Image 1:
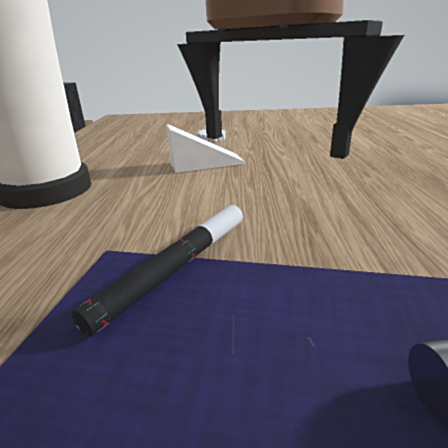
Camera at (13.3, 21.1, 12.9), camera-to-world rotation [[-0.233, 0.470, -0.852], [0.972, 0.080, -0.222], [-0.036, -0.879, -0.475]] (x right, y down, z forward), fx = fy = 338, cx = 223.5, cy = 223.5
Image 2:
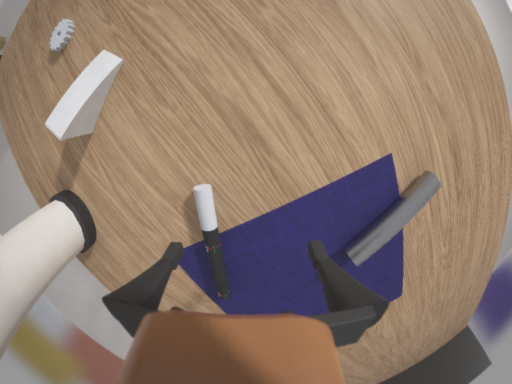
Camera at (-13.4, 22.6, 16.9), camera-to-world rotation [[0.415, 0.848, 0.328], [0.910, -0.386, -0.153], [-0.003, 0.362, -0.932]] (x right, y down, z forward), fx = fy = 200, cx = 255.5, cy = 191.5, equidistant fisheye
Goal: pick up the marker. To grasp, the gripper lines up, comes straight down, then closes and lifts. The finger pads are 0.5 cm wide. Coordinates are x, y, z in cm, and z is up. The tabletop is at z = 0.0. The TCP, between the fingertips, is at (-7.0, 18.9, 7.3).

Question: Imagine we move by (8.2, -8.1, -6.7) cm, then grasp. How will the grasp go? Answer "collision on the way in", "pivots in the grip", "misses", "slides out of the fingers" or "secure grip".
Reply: secure grip

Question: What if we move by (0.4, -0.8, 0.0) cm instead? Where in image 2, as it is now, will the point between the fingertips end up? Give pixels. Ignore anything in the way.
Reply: (235, 257)

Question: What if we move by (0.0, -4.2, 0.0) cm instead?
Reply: (189, 266)

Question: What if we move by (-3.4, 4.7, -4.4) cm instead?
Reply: (286, 150)

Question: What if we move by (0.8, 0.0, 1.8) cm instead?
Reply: (249, 278)

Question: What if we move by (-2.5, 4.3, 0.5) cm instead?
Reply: (300, 187)

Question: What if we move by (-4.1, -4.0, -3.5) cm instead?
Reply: (175, 193)

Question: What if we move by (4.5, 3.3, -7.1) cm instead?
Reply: (298, 226)

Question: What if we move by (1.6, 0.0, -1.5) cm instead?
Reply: (255, 252)
